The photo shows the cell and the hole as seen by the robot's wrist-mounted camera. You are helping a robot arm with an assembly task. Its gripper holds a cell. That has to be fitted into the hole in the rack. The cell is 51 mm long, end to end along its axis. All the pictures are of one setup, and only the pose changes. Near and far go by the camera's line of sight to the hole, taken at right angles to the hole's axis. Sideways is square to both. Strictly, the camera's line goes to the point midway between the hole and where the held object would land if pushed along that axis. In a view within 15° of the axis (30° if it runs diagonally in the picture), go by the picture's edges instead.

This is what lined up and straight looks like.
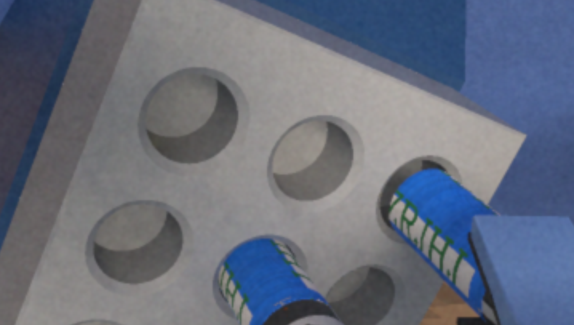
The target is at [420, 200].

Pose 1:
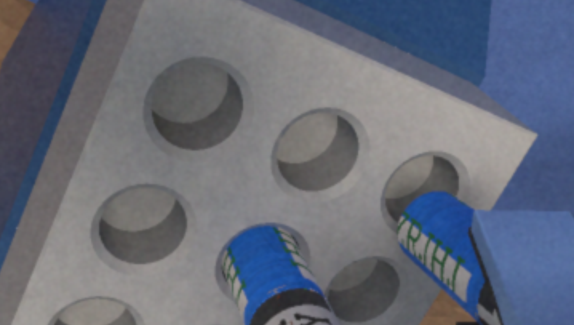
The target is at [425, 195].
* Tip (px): [432, 226]
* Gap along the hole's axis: 2.5 mm

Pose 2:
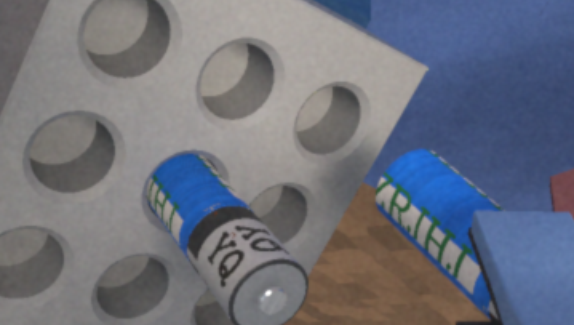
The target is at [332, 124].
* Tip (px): [408, 183]
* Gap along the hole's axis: 26.9 mm

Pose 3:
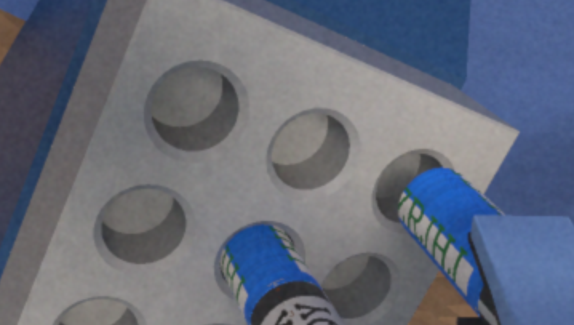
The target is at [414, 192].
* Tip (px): [433, 202]
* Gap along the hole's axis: 8.1 mm

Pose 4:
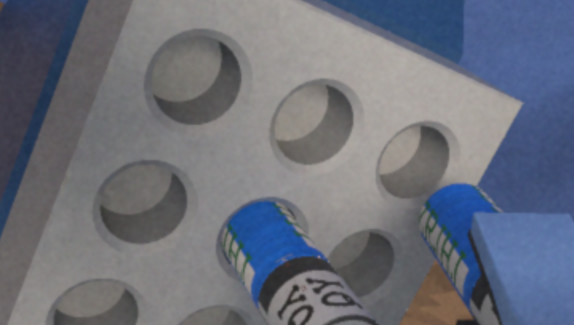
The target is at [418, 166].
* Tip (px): [455, 218]
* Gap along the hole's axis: 8.3 mm
